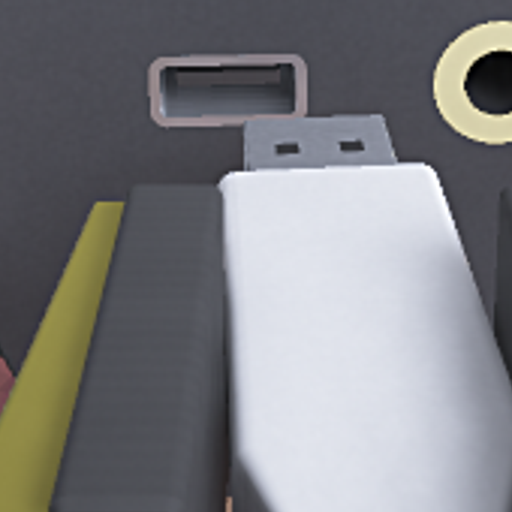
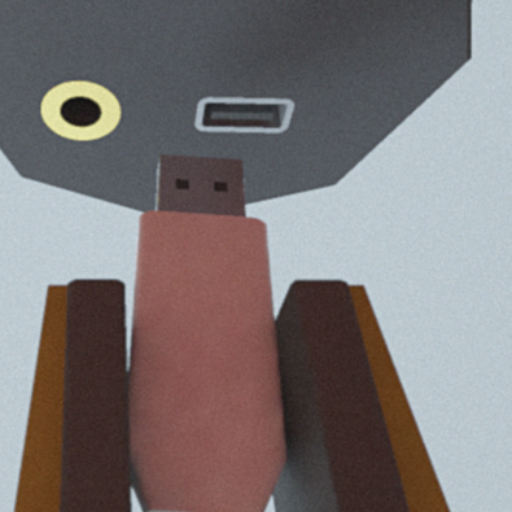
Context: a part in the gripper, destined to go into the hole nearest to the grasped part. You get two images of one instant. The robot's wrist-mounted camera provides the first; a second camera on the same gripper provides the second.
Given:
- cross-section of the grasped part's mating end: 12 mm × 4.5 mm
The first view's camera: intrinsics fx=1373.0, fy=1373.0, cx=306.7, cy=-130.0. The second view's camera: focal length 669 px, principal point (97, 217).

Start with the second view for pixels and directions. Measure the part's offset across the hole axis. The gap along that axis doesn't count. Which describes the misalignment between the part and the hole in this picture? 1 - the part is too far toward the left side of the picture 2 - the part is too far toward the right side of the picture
1
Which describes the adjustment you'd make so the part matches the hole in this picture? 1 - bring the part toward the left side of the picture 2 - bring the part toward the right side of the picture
2
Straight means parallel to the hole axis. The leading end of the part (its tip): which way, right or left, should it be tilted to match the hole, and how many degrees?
Left, 3°
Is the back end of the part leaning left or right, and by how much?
Left, 3°
